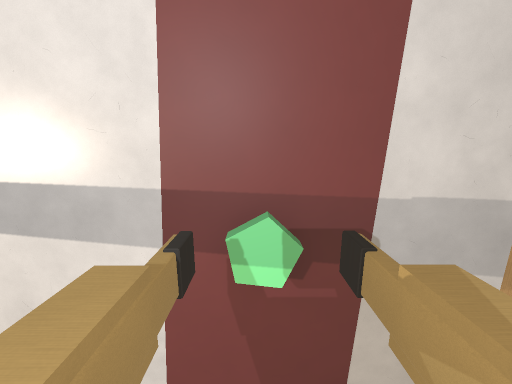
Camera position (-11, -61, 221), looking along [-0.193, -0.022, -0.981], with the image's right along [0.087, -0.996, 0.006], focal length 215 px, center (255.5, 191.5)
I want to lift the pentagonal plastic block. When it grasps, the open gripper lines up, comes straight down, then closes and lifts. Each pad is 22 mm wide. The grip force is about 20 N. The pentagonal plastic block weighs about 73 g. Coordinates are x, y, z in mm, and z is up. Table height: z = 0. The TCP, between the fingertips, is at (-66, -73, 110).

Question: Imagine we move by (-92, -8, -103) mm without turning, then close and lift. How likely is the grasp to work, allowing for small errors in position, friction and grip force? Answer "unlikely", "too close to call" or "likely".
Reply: too close to call
